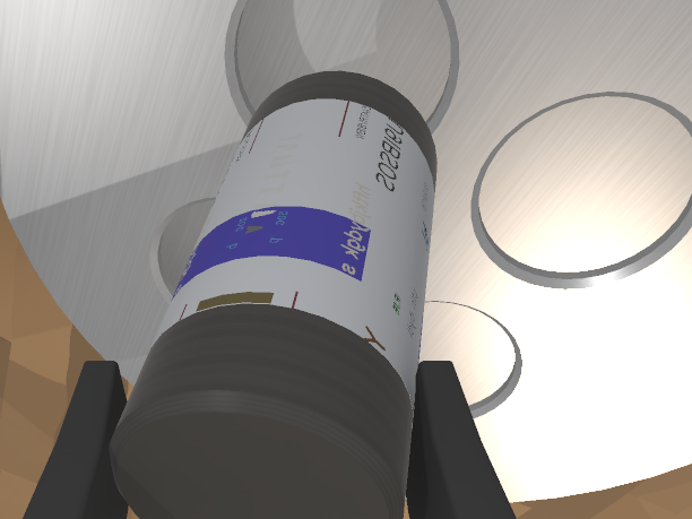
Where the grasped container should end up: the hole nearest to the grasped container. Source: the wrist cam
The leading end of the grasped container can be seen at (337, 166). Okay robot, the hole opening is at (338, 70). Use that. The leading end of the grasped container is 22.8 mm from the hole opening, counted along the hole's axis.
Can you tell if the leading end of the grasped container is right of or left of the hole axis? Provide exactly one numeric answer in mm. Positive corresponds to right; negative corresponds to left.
6.1
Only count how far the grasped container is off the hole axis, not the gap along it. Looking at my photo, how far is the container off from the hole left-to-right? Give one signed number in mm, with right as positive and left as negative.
+6.1 mm
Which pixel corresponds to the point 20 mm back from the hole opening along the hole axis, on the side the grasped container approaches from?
(326, 110)
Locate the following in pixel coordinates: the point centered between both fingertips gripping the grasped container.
(268, 405)
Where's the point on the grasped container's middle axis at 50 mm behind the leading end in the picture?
(302, 303)
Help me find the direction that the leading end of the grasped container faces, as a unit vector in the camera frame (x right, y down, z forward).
[0.20, -0.75, 0.63]
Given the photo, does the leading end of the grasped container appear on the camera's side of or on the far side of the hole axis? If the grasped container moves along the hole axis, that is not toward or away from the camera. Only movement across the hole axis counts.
Far side
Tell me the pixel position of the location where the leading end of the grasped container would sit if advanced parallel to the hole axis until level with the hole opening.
(349, 119)
